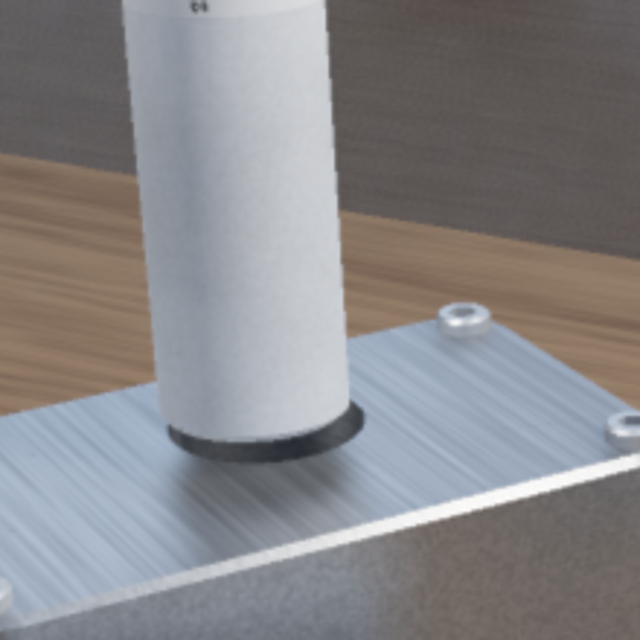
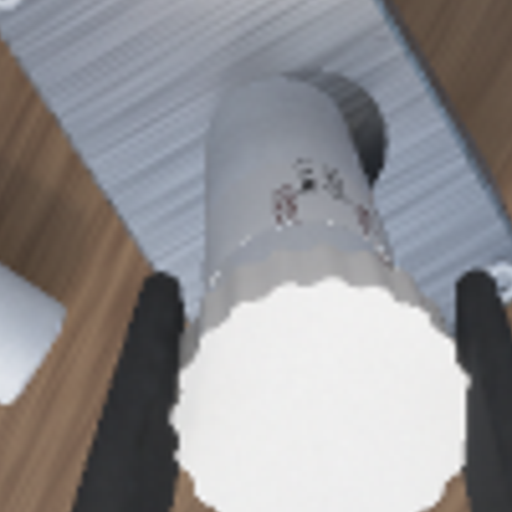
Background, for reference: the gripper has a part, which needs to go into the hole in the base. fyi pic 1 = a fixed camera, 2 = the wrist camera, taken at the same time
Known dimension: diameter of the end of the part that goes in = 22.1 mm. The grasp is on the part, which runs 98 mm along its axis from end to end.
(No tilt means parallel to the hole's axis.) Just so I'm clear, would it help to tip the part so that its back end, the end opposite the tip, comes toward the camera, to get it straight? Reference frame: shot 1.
Yes
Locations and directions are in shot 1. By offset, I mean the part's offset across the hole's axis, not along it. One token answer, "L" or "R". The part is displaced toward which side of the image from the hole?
L
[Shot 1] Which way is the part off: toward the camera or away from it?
Toward the camera, 5.2 mm.
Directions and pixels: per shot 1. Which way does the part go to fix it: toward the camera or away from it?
Away from the camera, 5.2 mm.
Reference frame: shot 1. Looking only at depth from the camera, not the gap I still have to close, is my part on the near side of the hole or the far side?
It's on the near side.
